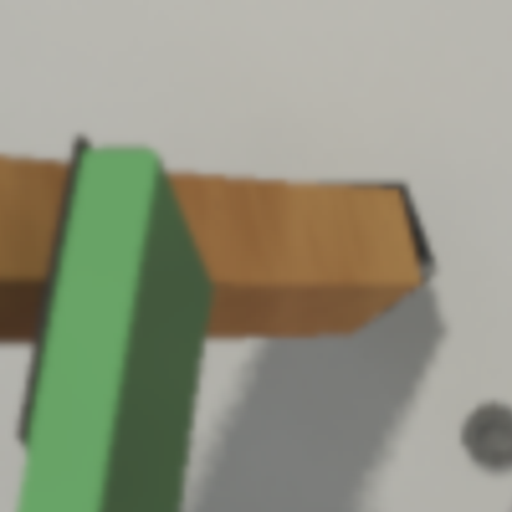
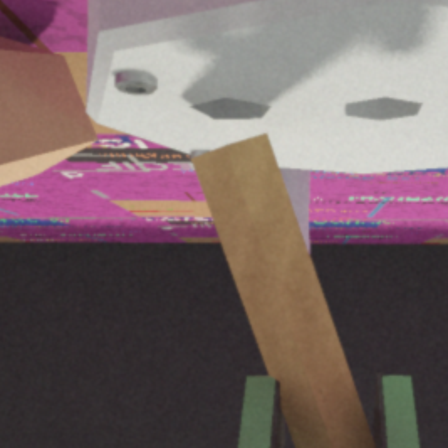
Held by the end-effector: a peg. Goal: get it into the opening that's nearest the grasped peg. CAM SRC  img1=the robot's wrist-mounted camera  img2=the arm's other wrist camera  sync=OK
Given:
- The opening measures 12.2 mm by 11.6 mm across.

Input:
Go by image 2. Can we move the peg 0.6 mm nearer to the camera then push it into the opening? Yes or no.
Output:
No. Swing the peg's rear end 20 degrees to the left and 9 degrees nearer to the camera, pivoting on its leading end. Then make that move, and push it straight in.

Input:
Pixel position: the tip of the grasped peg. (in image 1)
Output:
(353, 253)

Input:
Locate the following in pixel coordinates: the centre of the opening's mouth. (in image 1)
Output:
(361, 247)

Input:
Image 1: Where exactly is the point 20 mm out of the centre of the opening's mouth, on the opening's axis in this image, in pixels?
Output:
(311, 304)

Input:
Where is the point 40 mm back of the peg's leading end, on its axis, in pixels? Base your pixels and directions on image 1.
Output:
(35, 242)

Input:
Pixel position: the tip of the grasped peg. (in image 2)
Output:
(230, 145)

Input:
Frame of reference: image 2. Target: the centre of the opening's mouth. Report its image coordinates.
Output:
(232, 110)

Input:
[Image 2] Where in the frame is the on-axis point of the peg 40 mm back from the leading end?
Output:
(316, 388)

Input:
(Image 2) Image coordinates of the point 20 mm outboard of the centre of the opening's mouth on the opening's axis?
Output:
(231, 243)

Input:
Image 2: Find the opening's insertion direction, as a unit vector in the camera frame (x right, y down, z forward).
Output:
[0.00, -1.00, 0.06]

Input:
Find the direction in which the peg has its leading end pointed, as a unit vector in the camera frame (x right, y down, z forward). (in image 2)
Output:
[-0.32, -0.94, -0.14]

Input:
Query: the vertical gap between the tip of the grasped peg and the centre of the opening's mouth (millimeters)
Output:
5.3 mm

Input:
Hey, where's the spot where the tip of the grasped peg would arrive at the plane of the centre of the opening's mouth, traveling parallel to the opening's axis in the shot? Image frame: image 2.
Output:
(230, 111)

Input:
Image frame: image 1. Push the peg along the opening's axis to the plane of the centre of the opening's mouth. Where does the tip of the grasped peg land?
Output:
(366, 240)
